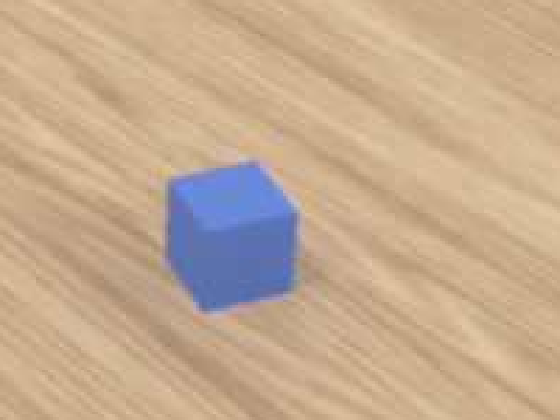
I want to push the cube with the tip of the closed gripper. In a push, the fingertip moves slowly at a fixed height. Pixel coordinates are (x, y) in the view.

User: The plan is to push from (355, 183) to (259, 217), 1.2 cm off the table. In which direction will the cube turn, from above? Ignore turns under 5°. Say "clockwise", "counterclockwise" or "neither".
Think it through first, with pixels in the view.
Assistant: In the view, it goes mostly left.
The center of mass is at (230, 235). Projected to the push's height, it's at (230, 227).
The push's line passes through the center of mass.
Pushing left, through the center of mass, slides it with almost no turn.
Answer: neither
